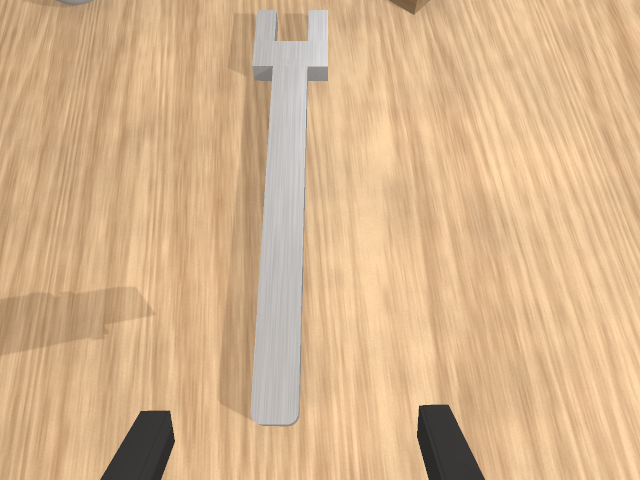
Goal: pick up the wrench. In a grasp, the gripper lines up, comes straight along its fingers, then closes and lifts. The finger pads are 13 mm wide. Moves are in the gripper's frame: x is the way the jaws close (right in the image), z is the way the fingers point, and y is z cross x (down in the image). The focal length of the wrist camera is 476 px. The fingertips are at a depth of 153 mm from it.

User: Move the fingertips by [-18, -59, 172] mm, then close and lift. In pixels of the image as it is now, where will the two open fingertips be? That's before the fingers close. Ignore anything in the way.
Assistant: [209, 150] and [337, 148]

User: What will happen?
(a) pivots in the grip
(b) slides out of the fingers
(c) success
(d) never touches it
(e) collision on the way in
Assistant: c
